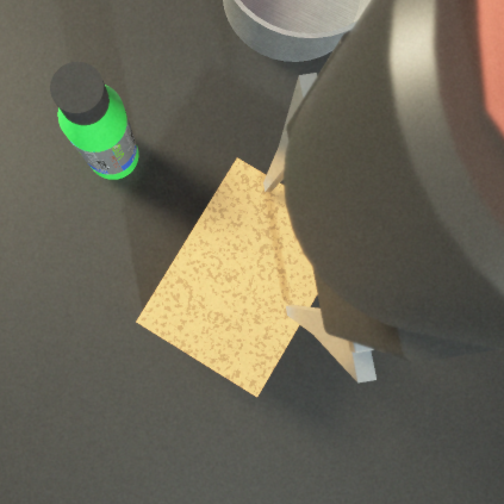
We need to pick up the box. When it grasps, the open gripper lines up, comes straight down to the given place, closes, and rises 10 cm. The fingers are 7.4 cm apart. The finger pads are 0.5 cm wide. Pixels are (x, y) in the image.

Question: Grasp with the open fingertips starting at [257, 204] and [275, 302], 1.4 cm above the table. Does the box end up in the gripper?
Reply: No.
